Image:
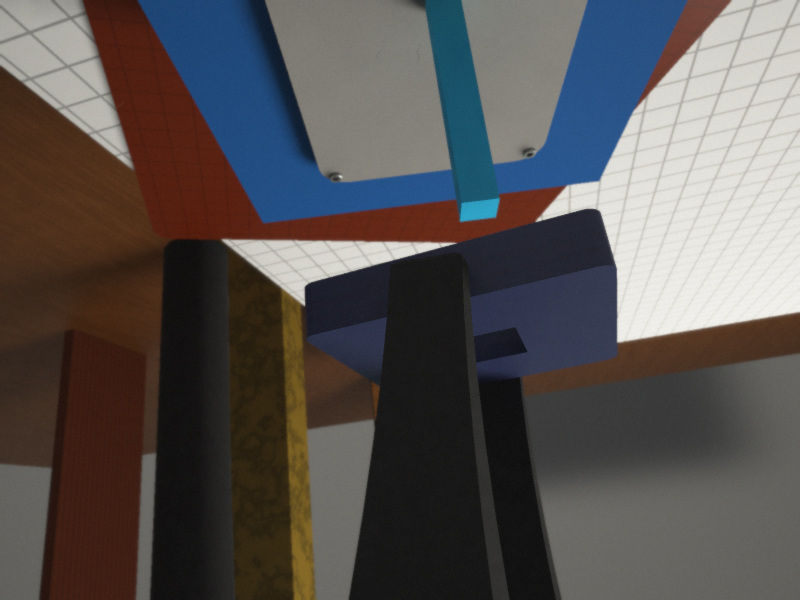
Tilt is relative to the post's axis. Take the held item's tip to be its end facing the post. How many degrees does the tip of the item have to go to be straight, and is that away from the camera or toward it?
3°, toward the camera

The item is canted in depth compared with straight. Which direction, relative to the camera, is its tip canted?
Away from the camera

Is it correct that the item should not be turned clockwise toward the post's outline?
No

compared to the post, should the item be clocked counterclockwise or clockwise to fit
clockwise

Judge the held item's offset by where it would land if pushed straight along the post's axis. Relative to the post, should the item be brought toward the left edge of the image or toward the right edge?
It should be brought toward the right edge.

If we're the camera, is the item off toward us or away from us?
toward us

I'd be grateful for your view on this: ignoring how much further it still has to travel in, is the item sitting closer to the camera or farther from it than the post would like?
closer

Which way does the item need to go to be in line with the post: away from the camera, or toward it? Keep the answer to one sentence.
It needs to go away from the camera.
